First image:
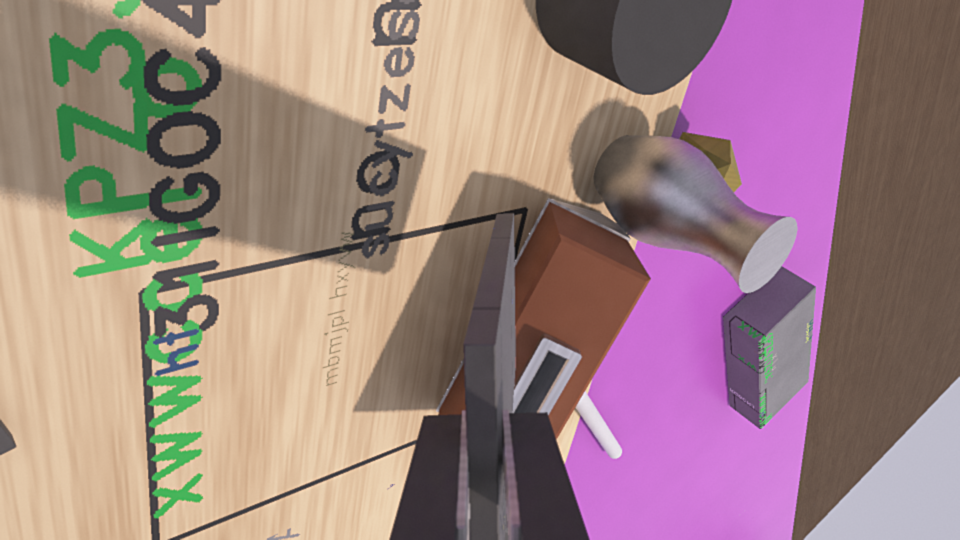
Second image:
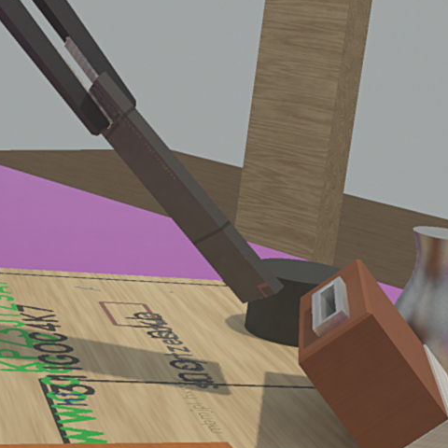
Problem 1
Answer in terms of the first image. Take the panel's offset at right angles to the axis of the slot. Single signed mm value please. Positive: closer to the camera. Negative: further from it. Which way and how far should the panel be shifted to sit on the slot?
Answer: -41

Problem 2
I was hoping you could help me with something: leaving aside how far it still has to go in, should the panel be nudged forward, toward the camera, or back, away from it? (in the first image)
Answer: back

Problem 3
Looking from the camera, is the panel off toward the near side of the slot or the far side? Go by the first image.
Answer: Near side

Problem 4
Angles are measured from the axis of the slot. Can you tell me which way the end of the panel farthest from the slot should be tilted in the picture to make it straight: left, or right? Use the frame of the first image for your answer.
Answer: Right

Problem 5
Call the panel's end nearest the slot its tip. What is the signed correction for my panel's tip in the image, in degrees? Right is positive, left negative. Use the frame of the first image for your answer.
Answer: -2°

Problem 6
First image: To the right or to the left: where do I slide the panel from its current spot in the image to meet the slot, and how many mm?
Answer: To the right, 3 mm

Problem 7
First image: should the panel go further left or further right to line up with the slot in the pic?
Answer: further right

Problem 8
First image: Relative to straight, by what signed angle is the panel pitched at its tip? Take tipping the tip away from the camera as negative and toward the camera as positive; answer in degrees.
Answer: -3°

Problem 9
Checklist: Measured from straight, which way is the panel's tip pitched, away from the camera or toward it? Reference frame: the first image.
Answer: The tip is pitched 3° away from the camera.

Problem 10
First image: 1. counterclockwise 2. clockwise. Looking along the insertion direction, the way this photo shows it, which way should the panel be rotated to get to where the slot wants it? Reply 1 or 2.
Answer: 2
